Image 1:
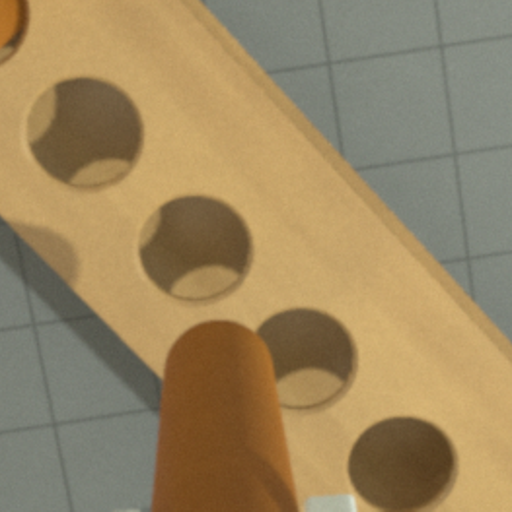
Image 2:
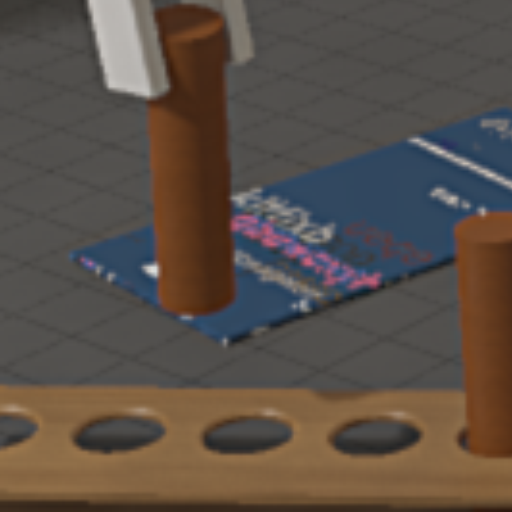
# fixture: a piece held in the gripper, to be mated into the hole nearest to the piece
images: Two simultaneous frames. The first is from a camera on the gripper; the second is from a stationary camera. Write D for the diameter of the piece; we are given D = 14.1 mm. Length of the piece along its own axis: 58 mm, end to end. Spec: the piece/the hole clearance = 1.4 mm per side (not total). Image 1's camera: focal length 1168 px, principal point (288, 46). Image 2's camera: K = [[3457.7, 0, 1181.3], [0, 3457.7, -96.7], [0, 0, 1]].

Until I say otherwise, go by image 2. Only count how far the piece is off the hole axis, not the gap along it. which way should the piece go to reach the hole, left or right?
right
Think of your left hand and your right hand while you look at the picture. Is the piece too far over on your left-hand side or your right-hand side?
It's too far over on the left-hand side.
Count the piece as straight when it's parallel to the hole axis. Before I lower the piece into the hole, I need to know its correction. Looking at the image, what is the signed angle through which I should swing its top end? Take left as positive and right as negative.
2°
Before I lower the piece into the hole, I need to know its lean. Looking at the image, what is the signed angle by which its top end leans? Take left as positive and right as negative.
-2°
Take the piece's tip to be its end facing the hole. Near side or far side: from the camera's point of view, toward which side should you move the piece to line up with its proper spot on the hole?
Near side
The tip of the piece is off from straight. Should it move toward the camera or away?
toward
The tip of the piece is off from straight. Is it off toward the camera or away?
away
